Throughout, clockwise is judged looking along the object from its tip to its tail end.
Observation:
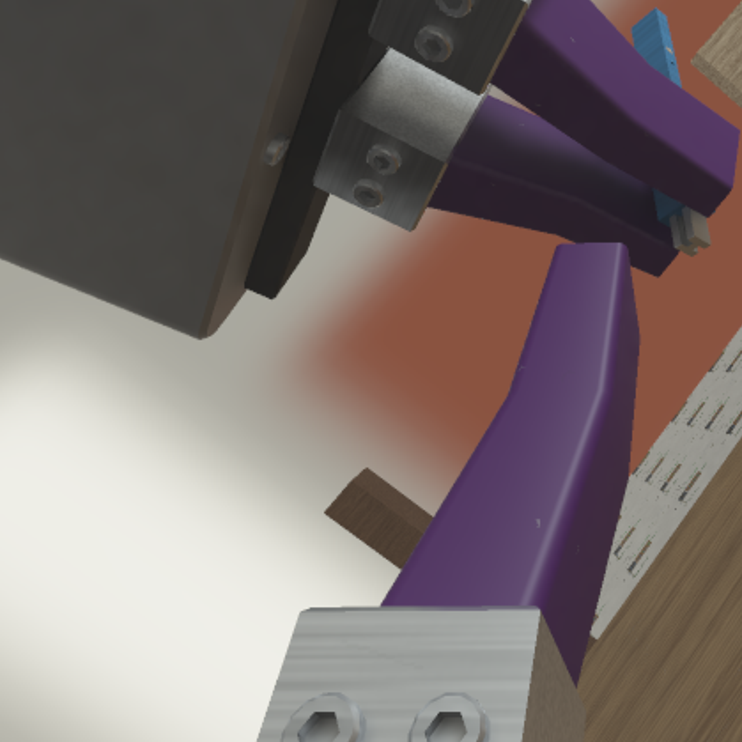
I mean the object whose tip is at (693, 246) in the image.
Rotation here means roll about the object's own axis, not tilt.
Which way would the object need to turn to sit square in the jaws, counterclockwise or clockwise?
counterclockwise

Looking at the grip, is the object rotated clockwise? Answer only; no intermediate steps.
yes
